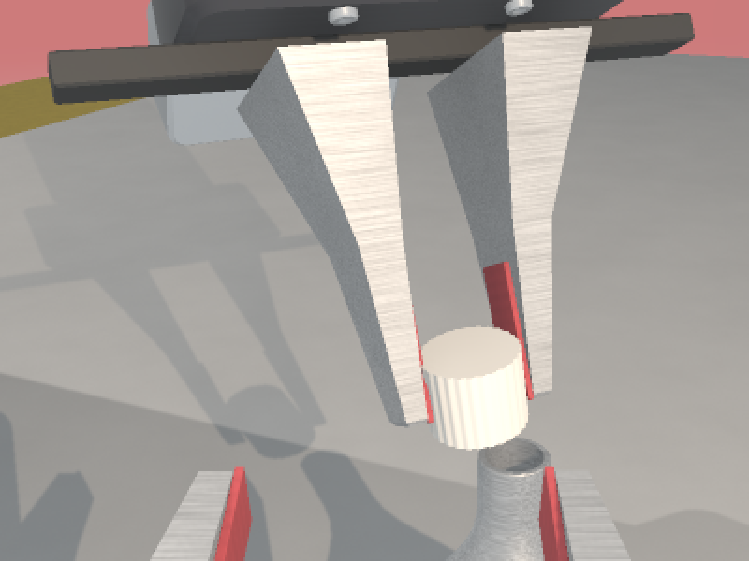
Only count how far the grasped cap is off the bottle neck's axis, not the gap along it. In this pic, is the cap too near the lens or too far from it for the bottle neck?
Too near
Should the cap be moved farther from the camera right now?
Yes
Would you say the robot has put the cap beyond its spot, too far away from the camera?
No
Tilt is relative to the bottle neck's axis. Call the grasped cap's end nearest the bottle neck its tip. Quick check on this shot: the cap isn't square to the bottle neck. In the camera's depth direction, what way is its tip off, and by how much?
Away from the camera, 4°
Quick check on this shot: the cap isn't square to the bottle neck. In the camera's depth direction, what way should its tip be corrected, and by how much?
Toward the camera, 4°
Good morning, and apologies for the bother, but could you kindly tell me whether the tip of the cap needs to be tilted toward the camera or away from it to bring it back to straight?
Toward
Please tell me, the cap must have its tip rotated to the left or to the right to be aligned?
To the left.
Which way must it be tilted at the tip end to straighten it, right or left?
left
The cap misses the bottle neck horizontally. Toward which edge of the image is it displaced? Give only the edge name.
left
